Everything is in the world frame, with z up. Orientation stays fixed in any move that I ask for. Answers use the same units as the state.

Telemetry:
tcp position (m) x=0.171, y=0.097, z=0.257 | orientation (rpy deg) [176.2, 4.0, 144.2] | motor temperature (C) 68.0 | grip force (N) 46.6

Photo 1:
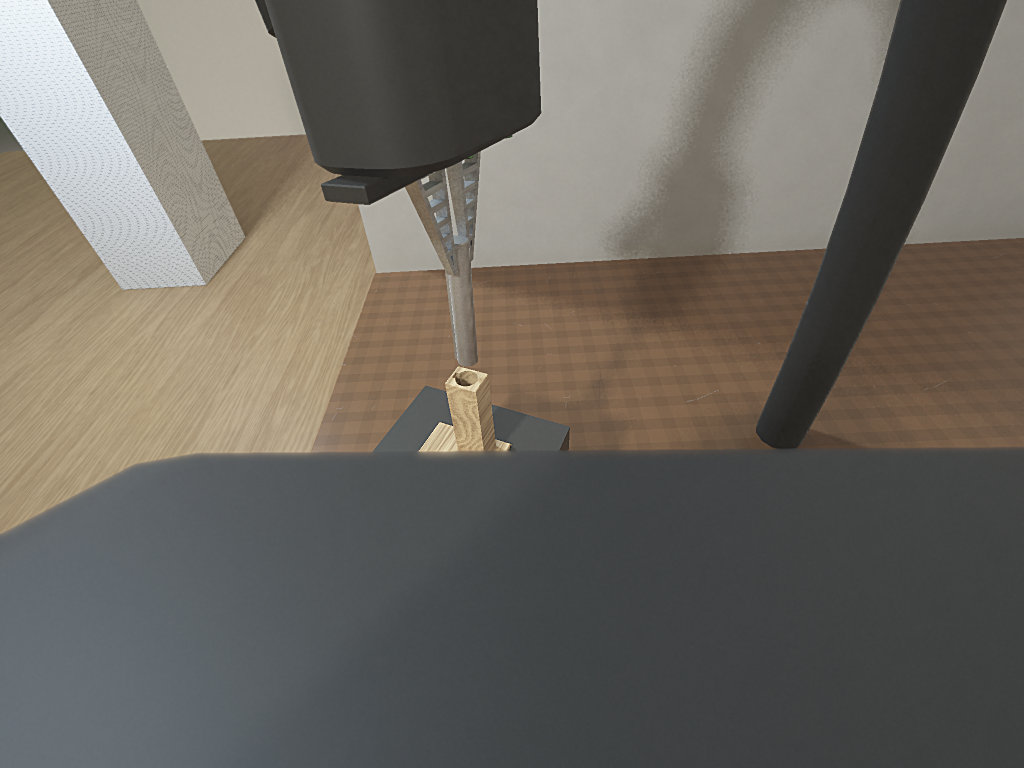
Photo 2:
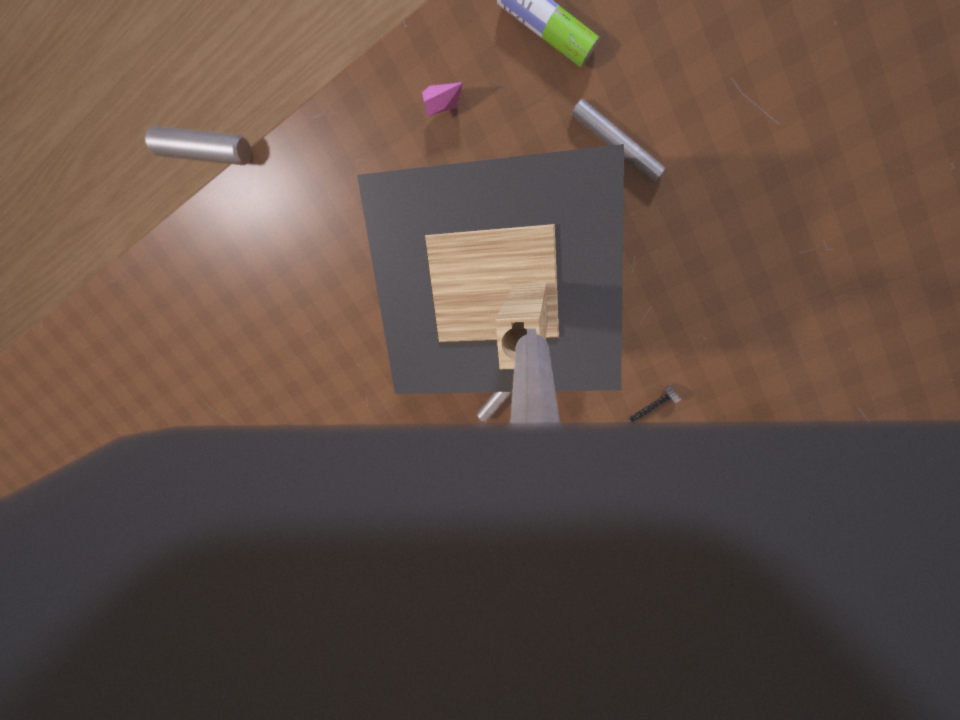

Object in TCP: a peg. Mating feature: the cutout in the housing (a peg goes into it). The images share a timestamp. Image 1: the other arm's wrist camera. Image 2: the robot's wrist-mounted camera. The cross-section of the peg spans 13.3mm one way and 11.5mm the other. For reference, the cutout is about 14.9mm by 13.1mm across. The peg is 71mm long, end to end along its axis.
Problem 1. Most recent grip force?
46.6 N
